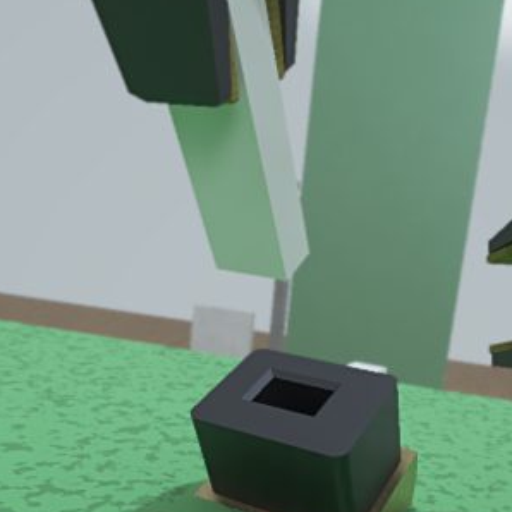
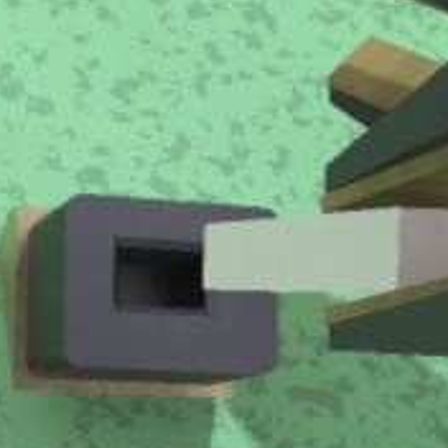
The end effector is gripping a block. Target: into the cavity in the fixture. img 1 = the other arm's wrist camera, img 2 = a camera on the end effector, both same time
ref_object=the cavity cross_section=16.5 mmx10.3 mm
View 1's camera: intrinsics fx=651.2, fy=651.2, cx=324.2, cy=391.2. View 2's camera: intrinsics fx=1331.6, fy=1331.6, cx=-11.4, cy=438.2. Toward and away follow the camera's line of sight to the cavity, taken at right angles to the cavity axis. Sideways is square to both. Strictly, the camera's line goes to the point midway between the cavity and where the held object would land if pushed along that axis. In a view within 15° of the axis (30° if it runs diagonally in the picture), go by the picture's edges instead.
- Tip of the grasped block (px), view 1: [263, 261]
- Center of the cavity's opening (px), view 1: [291, 391]
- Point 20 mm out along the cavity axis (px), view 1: [278, 315]
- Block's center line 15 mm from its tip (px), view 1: [246, 191]
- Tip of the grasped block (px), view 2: [251, 258]
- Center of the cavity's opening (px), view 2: [166, 276]
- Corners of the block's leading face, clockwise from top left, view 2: [205, 224], [300, 228], [297, 291], [202, 289]
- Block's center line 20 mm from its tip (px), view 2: [322, 256]
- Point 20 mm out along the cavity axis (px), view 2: [213, 257]
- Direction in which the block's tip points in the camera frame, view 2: [-0.29, -0.11, 0.95]
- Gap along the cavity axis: 33.5 mm
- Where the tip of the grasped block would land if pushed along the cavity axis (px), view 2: [167, 291]
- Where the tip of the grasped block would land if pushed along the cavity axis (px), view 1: [286, 397]
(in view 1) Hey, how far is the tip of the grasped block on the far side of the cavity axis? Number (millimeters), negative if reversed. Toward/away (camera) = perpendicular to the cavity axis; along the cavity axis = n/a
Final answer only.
-2.2
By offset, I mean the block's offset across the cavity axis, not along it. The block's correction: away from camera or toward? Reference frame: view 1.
Away from the camera.
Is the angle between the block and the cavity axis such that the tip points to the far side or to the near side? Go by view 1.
Far side
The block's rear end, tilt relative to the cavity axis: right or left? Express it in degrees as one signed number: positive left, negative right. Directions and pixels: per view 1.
3
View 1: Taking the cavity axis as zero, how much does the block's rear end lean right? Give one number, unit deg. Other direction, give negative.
-3
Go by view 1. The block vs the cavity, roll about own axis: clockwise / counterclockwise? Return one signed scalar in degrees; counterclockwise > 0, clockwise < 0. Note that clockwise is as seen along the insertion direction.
2
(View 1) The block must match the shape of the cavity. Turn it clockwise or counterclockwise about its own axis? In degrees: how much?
2 deg clockwise
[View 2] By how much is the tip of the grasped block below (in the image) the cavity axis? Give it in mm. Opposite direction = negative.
2.4
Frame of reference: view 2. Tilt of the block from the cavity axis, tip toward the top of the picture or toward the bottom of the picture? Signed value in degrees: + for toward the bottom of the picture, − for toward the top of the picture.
-9
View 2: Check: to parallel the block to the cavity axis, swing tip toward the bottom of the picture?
Yes
